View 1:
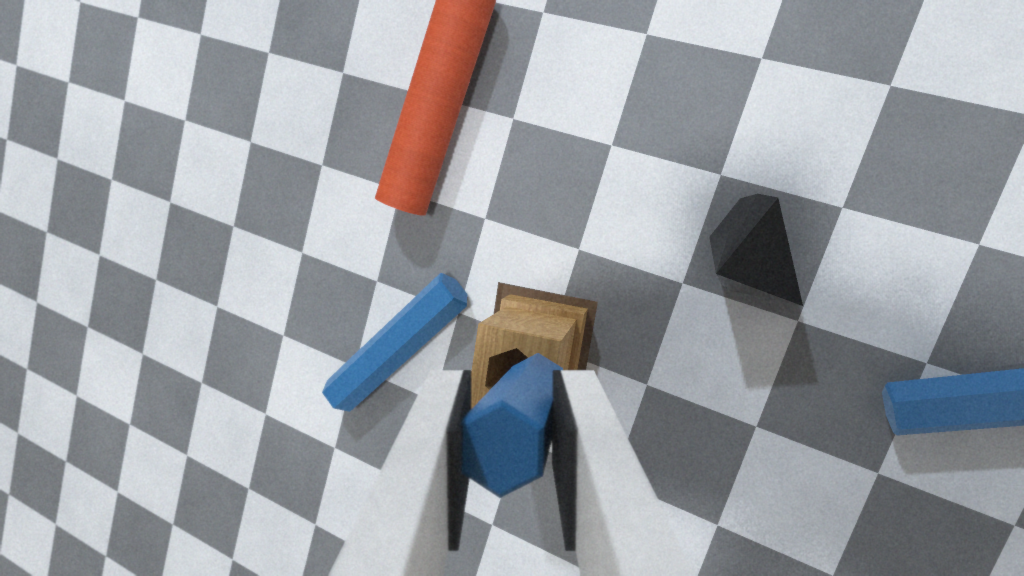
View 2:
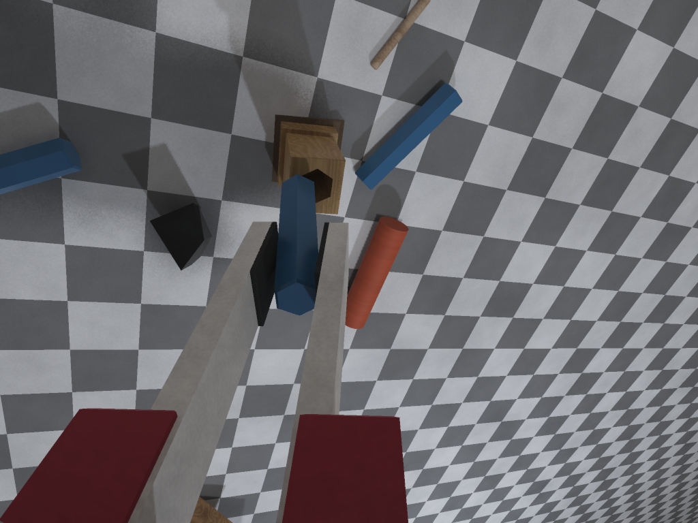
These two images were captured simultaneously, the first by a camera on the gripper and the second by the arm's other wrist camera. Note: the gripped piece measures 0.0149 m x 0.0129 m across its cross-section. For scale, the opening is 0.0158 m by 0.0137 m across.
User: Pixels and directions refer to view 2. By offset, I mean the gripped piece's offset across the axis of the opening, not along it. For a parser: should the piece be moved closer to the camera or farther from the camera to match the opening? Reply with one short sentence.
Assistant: It should be moved farther from the camera.
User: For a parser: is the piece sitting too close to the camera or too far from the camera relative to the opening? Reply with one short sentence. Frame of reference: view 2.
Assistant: It is too close to the camera.
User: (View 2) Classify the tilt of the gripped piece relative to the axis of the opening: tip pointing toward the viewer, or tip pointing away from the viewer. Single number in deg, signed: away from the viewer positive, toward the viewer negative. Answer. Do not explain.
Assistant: -5
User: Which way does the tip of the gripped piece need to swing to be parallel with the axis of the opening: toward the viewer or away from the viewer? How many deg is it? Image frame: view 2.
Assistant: 5° away
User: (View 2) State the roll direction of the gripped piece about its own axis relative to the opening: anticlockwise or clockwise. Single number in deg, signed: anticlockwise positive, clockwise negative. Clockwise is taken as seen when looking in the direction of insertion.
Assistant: 9
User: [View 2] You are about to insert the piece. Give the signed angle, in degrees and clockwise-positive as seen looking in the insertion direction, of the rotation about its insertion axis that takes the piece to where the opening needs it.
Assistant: +9°
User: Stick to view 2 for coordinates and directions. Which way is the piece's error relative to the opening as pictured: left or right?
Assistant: Left
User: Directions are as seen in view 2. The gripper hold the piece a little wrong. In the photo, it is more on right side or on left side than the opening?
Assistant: Left side
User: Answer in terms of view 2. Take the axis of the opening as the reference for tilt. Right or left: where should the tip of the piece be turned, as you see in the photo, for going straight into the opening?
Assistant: left
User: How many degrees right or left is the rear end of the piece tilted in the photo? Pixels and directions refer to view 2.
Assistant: 6° left.
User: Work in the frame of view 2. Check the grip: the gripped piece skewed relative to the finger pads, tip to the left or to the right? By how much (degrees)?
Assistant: 7° left
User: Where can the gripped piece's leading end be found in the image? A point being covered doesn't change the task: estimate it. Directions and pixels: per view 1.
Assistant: (537, 381)
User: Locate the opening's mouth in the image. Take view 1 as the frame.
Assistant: (512, 377)
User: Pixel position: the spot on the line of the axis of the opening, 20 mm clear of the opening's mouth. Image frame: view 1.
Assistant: (493, 398)
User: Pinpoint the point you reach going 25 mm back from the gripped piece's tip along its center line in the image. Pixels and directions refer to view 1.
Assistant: (527, 400)
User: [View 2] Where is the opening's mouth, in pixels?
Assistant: (315, 186)
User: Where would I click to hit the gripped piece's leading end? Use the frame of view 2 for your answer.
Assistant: (298, 189)
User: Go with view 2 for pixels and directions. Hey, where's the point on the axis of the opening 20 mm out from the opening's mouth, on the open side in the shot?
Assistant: (321, 207)
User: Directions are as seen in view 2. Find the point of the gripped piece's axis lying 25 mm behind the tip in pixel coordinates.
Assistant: (298, 223)
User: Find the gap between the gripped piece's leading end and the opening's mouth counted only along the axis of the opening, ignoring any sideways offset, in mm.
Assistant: 2.2
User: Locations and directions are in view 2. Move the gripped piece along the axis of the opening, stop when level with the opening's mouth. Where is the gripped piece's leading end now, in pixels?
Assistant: (298, 187)
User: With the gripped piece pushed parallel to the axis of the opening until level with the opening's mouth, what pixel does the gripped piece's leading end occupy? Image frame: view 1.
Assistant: (539, 379)
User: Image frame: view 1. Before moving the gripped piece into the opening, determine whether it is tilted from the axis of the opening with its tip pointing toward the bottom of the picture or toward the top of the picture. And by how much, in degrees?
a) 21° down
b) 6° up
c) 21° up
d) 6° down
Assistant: d
